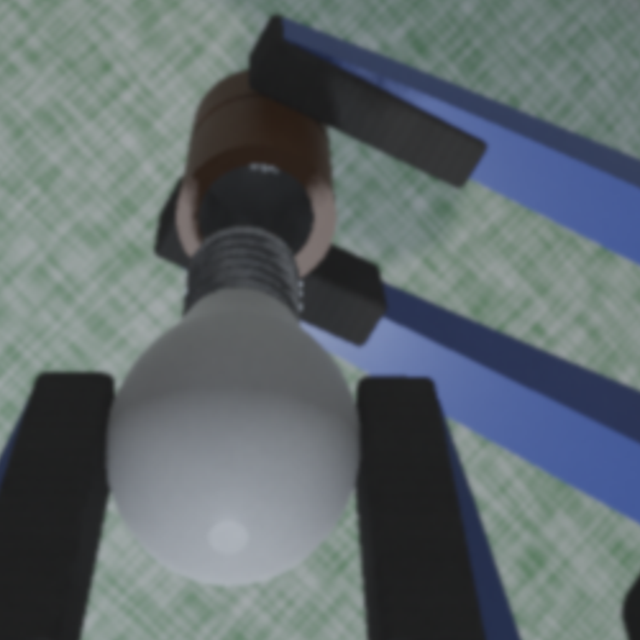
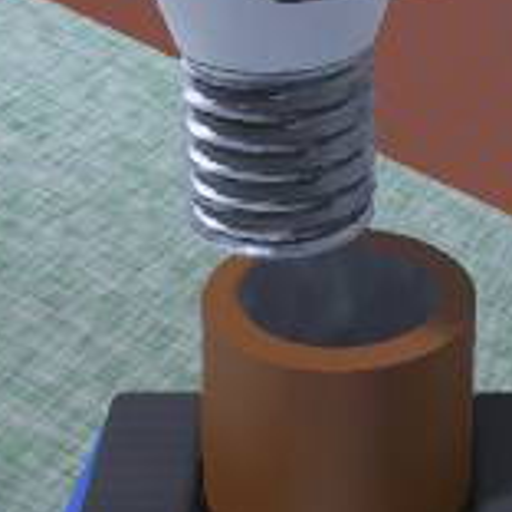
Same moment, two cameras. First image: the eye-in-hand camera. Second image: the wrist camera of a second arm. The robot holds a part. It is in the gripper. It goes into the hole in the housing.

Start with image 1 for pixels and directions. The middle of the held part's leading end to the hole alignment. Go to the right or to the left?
Right

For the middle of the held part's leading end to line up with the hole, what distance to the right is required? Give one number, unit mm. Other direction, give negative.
1

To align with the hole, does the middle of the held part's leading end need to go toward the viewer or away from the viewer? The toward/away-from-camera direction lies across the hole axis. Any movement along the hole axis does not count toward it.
Toward

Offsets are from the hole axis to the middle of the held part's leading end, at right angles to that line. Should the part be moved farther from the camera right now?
No

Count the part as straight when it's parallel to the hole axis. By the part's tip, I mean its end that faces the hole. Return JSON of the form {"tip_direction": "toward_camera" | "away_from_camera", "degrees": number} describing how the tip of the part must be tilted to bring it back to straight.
{"tip_direction": "away_from_camera", "degrees": 2}

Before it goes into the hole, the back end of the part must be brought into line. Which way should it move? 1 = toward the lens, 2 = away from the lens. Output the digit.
1
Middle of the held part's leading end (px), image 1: [243, 273]
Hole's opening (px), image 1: [256, 218]
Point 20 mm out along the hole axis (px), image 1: [251, 323]
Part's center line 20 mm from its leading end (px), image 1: [236, 399]
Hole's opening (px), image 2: [339, 292]
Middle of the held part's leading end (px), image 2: [281, 215]
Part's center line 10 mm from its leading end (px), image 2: [277, 64]
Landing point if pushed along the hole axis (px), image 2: [281, 296]
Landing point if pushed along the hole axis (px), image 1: [245, 246]
